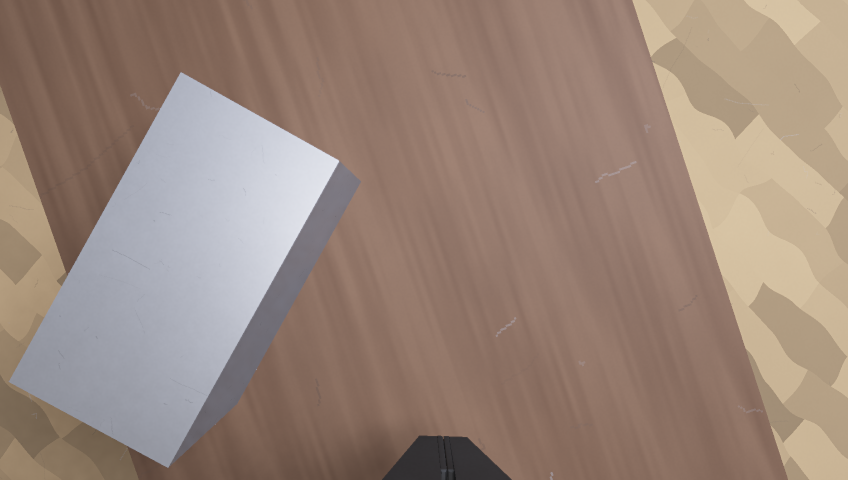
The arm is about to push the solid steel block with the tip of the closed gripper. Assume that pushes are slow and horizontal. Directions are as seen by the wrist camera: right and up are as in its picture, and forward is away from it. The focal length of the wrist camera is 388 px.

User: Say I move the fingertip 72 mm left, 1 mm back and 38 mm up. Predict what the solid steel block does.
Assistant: It slides, and turns clockwise by about 25° (seen from above).

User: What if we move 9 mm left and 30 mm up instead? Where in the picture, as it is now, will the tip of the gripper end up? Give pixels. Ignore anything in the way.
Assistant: [414, 348]

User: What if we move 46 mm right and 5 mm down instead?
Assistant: [589, 460]
